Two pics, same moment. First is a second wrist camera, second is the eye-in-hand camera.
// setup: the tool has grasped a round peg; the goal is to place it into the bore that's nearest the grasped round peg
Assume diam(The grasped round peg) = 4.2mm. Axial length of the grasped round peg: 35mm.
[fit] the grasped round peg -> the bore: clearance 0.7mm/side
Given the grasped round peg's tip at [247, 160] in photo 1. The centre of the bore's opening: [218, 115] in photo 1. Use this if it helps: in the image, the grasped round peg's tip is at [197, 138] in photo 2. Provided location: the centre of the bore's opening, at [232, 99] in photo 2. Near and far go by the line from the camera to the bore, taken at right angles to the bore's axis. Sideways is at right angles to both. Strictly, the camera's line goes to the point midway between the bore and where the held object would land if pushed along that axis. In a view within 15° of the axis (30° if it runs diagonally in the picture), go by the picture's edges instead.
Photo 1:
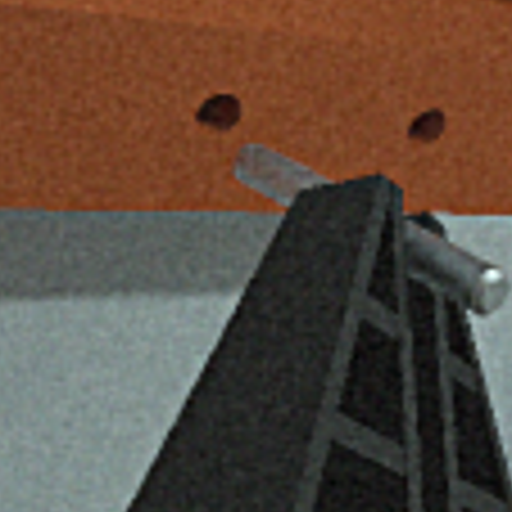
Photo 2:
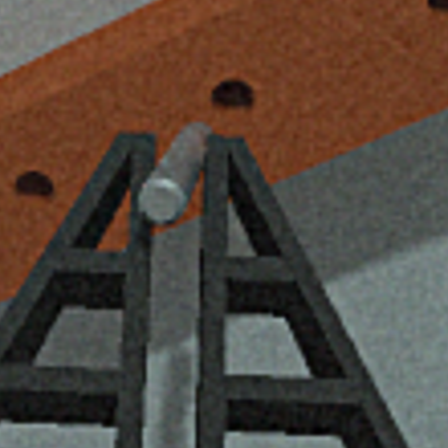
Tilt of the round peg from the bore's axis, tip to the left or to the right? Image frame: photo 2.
Right

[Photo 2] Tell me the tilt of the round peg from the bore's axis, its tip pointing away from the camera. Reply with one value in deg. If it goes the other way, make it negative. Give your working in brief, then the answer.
Tip at [197, 138]
30 mm back along its center line: [166, 193]
If it were straight, that would be at [181, 284]
The difference has a component of 82.4 px nearer to the camera
At about 9.66 px/mm, that's 82.4 / 9.66 = 8.5 mm
Its back end leans asin(8.5 / 30) = 16° that way, so its tip points further from the camera
So: 16

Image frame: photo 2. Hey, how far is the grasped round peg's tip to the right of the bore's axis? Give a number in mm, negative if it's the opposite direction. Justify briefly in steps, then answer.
Tip at [197, 138], bore at [232, 99]
Gap along the axis ≈ 12.0 mm
Pushed straight in, it lands at [202, 95]
Its miss has a component of 30.6 px to the left
Scale that way ≈ 8.16 px/mm
Offset = 30.6 / 8.16 = 3.8 mm
So: -3.8

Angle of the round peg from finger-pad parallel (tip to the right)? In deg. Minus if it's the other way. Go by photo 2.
6

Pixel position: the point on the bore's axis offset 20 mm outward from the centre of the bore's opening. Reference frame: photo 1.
[303, 226]

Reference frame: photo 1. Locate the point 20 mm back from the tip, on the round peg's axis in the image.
[377, 231]

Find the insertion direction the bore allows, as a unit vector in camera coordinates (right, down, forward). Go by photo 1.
[-0.47, -0.54, 0.69]

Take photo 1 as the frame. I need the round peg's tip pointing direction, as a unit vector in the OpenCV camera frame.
[-0.63, -0.29, 0.72]

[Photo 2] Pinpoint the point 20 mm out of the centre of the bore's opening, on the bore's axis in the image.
[228, 175]

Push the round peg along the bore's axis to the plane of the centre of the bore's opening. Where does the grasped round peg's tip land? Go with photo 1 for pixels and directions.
[199, 97]
